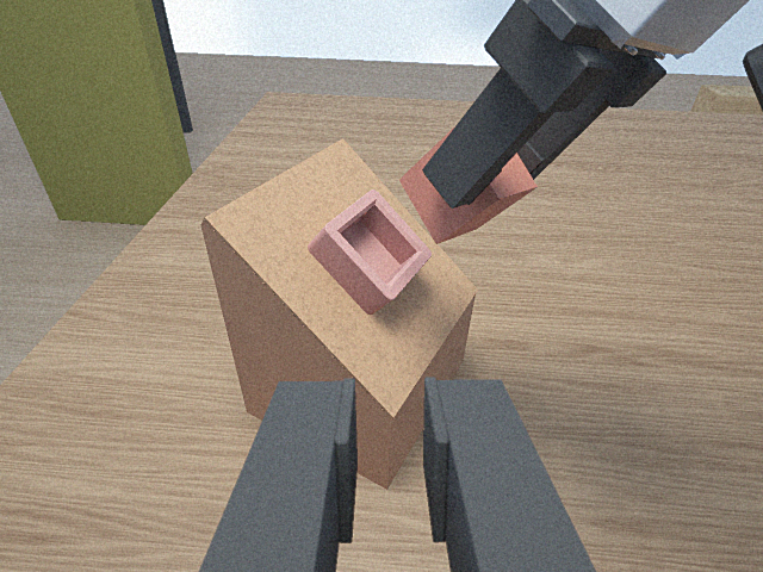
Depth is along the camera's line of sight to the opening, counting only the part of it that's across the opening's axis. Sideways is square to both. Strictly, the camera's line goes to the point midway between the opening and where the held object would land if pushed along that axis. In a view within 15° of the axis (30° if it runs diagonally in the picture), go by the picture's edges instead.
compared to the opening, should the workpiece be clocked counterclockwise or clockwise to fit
counterclockwise
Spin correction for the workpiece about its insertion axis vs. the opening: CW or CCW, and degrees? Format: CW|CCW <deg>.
CCW 17
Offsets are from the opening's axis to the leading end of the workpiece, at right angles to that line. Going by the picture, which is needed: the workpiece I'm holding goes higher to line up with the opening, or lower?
higher
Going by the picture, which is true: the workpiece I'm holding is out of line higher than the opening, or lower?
lower
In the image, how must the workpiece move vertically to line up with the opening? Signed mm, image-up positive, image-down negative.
+5.6 mm
